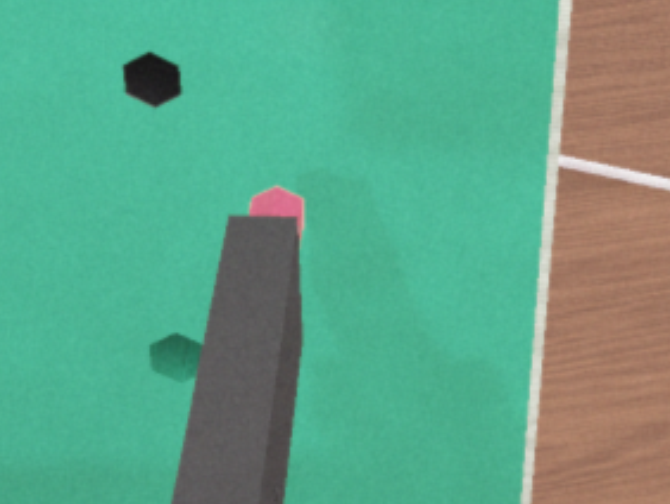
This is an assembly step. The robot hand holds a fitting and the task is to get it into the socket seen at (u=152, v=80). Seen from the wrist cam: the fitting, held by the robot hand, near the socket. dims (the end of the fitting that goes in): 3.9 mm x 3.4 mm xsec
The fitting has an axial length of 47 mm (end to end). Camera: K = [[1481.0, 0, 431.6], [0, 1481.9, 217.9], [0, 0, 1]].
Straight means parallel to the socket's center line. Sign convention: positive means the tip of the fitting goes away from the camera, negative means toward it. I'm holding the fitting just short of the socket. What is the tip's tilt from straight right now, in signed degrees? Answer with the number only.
-3
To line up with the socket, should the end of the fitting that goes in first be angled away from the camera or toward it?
away
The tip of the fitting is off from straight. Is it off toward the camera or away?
toward
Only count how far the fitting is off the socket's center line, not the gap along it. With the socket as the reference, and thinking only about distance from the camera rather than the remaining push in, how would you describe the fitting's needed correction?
Closer to the camera
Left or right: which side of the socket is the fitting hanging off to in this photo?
right
